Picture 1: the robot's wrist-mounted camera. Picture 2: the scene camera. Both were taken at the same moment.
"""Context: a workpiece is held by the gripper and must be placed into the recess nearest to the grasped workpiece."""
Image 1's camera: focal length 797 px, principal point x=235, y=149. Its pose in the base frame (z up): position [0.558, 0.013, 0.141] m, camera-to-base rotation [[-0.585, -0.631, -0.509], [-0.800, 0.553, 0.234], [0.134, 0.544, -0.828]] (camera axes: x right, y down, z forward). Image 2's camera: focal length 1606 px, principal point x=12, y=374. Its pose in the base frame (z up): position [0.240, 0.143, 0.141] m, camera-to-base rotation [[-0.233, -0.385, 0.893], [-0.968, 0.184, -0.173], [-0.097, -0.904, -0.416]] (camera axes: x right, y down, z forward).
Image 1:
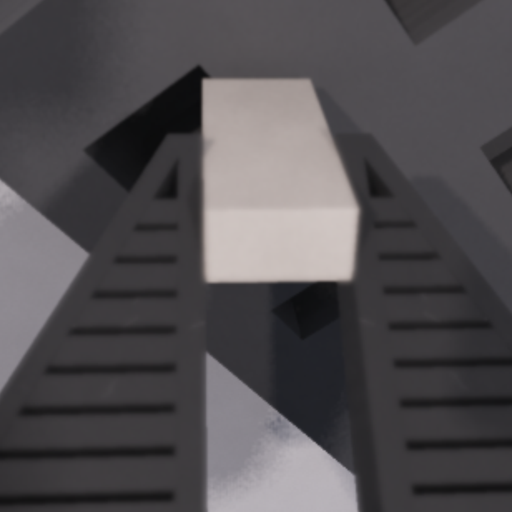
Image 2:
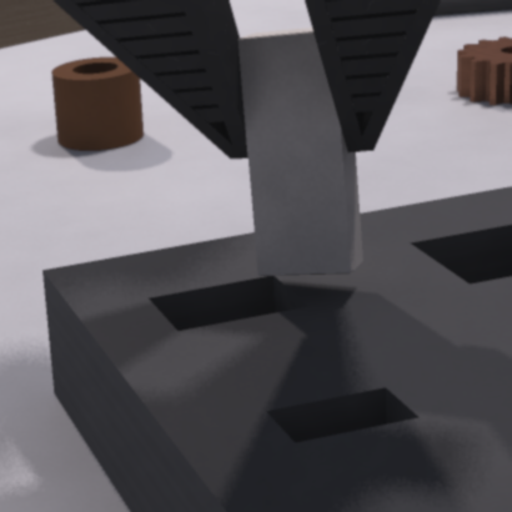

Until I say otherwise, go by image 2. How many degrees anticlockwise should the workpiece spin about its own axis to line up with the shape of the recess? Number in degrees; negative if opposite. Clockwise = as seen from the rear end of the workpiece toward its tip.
38

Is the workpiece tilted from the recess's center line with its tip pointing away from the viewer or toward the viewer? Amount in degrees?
Toward, 9°

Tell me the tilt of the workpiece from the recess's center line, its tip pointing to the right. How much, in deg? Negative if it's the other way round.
3

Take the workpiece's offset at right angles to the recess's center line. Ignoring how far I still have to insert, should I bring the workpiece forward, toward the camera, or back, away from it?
I should bring it forward.

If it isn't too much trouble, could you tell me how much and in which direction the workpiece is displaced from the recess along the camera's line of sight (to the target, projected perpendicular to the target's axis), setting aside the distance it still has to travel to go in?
4 mm away from the camera
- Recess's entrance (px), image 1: x=172, y=141
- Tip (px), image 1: x=255, y=106
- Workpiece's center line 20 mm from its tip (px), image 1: x=264, y=159
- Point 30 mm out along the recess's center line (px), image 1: x=186, y=258
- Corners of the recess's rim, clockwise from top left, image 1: x=82, y=149, x=199, y=64, x=259, y=132, x=147, y=210
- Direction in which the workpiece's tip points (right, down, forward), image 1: [-0.04, -0.42, 0.91]
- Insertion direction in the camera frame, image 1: [-0.13, -0.54, 0.83]
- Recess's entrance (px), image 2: x=227, y=302
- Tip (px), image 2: x=310, y=269
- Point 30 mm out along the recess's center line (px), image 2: x=220, y=143
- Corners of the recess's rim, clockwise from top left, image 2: x=148, y=298, x=273, y=275, x=309, y=306, x=177, y=331
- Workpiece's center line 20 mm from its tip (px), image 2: x=302, y=160
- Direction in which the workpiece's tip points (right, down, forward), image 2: [0.12, 0.96, 0.26]
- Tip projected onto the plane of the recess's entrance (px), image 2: x=311, y=289
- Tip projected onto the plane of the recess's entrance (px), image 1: x=251, y=93

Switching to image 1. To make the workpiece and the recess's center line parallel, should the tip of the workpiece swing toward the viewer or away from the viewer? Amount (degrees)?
Toward, 9°

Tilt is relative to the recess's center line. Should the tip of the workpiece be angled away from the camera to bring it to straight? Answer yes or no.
no

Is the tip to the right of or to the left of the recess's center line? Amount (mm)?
Right, 15 mm

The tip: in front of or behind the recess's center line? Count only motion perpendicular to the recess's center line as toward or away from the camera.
In front

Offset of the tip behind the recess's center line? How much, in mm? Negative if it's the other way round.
-6
